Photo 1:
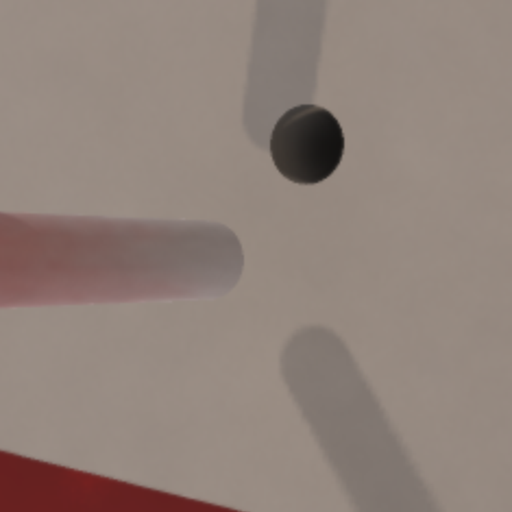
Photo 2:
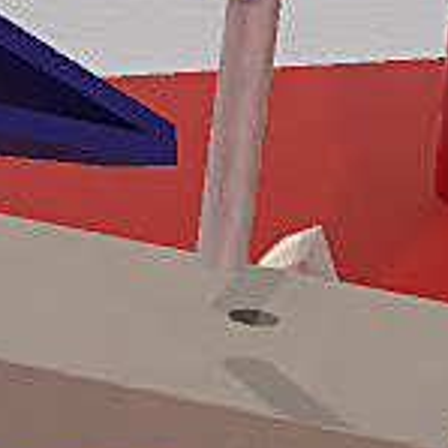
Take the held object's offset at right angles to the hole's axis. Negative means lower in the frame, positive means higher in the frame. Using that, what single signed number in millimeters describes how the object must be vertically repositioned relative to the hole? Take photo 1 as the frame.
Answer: +10.9 mm
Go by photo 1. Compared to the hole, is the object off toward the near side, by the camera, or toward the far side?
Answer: Toward the far side, 4.2 mm.
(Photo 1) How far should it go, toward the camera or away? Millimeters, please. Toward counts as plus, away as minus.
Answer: +4.2 mm
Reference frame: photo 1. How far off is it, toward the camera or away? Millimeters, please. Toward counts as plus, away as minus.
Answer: -4.2 mm
